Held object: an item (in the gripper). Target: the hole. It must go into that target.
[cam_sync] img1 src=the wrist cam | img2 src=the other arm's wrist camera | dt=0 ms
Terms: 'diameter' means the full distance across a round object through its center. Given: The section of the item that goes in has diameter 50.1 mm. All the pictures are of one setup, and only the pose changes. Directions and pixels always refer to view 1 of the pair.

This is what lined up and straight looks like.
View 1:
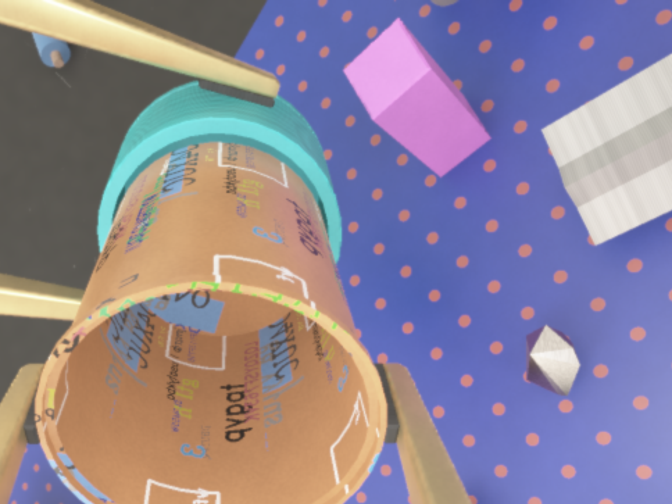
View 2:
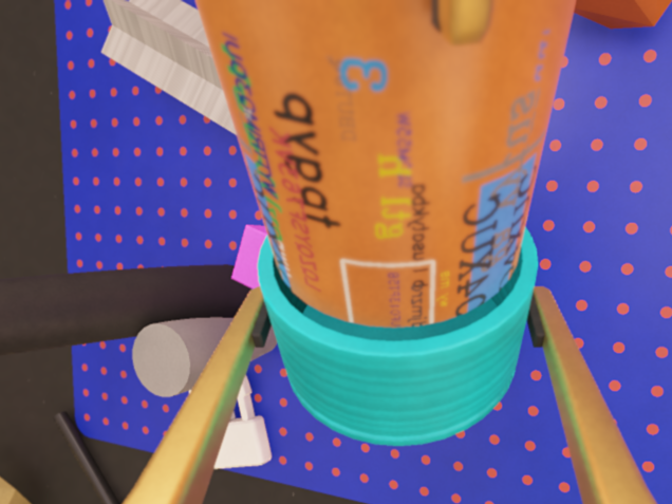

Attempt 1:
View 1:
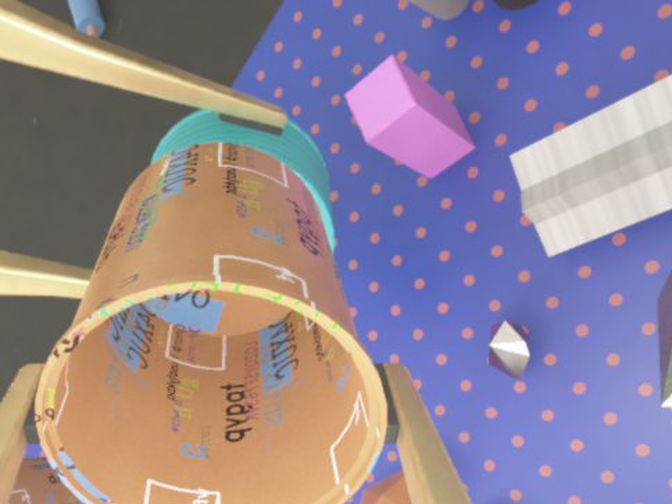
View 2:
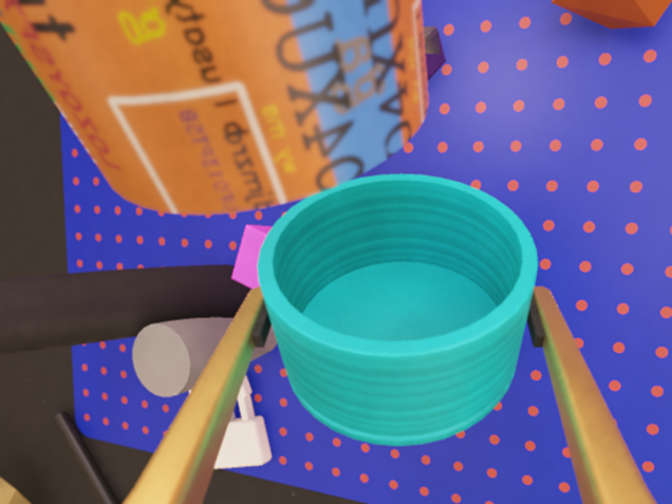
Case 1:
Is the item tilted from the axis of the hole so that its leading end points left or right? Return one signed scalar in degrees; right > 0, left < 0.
-1.9

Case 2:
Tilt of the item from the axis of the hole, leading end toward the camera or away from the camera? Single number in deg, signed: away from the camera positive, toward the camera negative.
6.5
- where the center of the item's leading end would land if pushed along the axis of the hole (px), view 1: (227, 183)

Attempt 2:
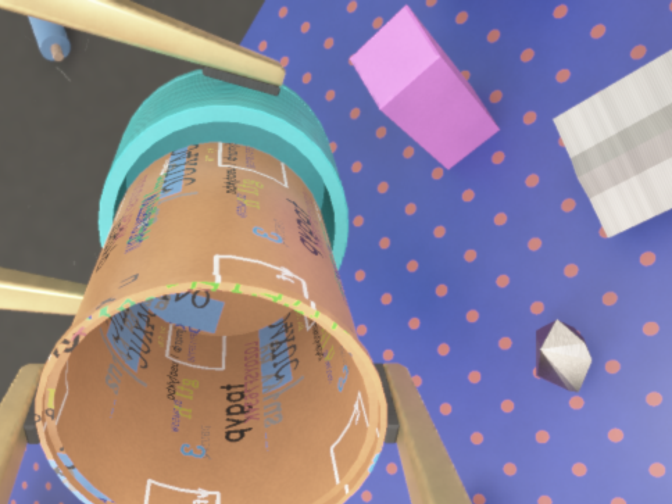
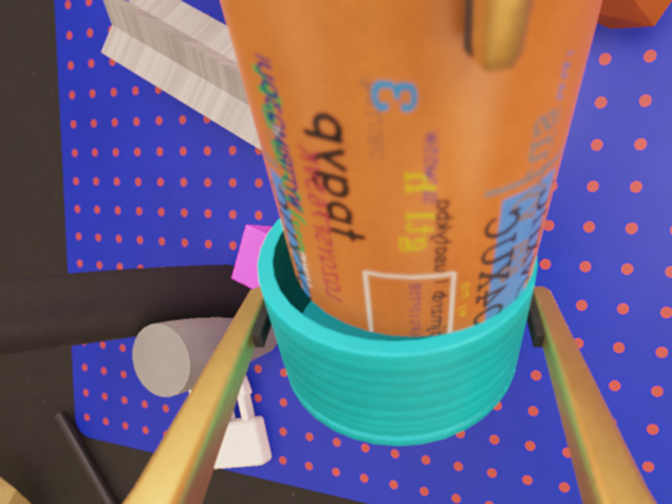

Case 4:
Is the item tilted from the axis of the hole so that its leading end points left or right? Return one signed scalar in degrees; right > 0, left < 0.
0.0

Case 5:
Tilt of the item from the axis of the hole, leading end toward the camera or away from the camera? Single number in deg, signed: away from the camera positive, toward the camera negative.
0.0
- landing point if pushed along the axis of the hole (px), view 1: (220, 249)
